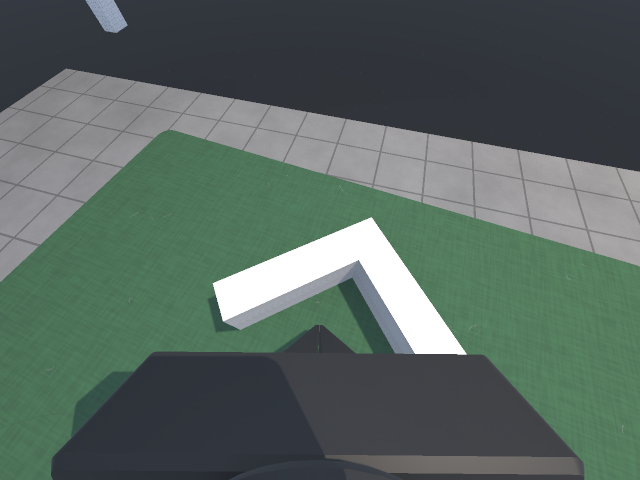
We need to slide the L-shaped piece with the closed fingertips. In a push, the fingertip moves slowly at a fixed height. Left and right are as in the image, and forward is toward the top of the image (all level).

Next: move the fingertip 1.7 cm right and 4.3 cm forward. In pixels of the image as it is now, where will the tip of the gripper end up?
(345, 257)

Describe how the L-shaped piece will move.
It slides, and turns clockwise by about 10° (seen from above).

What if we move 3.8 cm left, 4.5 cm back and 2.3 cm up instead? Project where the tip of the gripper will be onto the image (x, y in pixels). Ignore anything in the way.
(220, 441)

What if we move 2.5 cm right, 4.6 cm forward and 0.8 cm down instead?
(354, 258)
